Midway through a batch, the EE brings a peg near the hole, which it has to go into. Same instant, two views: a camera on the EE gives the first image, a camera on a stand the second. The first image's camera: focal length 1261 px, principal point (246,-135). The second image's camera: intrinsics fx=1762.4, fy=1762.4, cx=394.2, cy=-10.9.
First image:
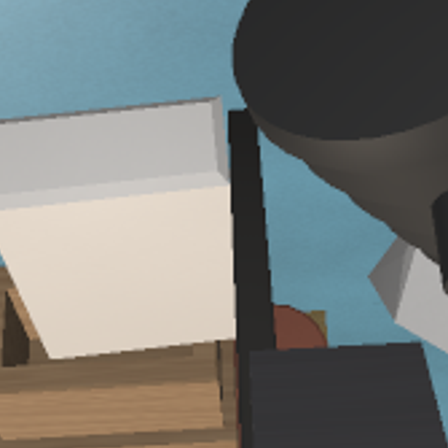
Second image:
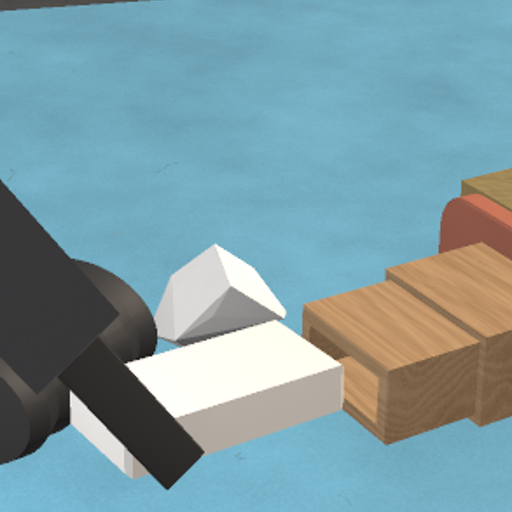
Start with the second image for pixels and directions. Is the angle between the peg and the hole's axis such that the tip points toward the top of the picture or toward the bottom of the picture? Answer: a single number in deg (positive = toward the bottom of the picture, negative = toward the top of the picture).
0
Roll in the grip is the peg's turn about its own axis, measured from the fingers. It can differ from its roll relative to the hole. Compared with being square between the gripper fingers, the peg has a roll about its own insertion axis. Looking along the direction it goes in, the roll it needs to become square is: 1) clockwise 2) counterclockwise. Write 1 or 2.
1
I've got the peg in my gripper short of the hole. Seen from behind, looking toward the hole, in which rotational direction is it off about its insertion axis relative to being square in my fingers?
Counter-clockwise
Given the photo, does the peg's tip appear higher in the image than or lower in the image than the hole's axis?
Higher
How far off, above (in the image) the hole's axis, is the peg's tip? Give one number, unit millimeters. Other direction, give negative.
4.1
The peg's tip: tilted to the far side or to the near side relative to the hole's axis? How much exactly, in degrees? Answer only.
0°
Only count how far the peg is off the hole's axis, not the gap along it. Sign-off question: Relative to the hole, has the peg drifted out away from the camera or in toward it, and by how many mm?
Out away from the camera, 5.7 mm
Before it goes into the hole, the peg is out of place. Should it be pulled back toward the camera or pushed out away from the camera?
Pulled back
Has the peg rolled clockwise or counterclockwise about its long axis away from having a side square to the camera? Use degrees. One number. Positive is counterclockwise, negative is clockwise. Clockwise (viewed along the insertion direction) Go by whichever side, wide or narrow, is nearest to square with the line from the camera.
-31
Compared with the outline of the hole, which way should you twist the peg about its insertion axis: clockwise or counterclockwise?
Twist it clockwise.
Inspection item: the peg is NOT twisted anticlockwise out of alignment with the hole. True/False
False
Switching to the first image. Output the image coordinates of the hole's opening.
(97,321)
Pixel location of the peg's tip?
(145,312)
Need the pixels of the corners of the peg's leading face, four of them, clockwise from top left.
(59,293), (227,274), (233,332), (60,352)
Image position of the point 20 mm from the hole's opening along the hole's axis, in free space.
(81,270)
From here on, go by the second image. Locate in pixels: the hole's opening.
(342,373)
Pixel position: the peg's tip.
(312,362)
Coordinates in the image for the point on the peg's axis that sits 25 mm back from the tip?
(213,393)
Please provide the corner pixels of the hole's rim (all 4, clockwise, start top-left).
(309,324), (378,378), (376,423), (308,368)
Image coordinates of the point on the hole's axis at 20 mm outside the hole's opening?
(263,397)
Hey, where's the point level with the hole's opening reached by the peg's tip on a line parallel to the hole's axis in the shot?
(324,358)
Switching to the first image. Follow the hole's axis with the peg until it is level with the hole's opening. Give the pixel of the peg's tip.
(147,320)
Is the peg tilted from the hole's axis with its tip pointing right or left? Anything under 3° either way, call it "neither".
neither
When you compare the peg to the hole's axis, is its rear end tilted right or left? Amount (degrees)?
0°
